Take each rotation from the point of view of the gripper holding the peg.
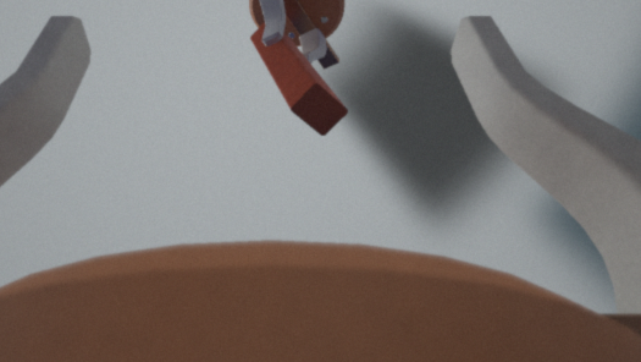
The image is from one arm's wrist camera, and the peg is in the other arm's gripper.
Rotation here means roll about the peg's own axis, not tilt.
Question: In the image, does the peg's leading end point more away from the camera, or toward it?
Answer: Toward

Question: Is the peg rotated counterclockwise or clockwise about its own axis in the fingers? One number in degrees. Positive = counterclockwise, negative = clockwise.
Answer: -11
